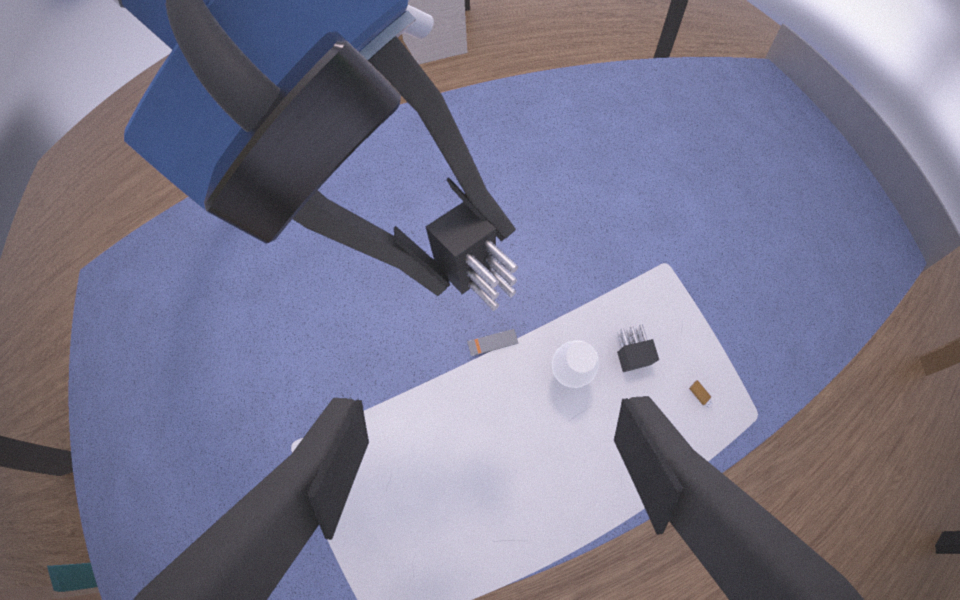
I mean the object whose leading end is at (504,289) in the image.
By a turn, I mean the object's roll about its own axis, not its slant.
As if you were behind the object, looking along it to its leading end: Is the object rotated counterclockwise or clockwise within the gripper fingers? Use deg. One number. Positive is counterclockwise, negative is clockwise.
27

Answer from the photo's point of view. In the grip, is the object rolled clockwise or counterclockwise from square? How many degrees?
27 deg clockwise
